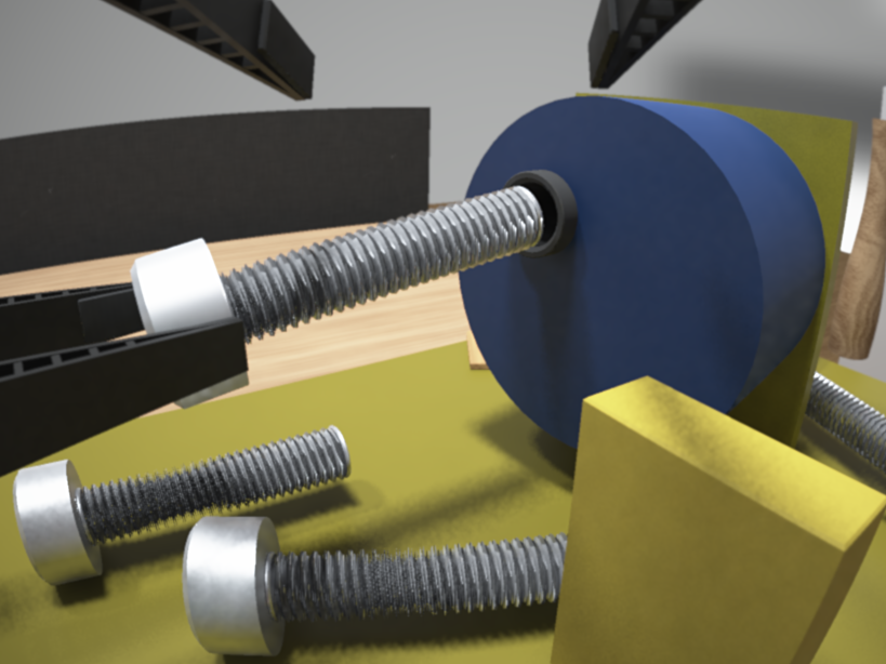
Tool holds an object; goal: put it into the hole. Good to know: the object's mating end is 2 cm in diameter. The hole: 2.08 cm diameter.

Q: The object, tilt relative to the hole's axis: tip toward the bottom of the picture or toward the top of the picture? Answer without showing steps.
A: Up
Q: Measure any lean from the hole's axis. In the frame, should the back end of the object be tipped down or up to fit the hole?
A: up
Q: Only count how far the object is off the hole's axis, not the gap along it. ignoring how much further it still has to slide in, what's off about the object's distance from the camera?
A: it's too close
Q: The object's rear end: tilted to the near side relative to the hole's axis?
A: No
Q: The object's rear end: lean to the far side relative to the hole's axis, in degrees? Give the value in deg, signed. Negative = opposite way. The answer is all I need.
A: 13
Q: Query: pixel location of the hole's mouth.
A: (528, 215)
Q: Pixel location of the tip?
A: (524, 216)
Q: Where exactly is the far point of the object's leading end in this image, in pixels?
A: (508, 218)
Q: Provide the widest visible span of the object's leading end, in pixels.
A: 58 px
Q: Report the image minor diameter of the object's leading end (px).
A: 33 px
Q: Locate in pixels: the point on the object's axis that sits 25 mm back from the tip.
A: (456, 237)
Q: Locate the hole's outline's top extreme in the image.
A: (523, 182)
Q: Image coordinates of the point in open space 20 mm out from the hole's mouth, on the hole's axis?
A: (483, 222)
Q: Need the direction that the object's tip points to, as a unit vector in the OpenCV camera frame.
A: [0.80, -0.30, 0.51]
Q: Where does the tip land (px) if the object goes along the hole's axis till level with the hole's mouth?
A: (532, 215)
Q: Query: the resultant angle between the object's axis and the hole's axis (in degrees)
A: 14 deg
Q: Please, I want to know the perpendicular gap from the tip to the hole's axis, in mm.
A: 1.3 mm
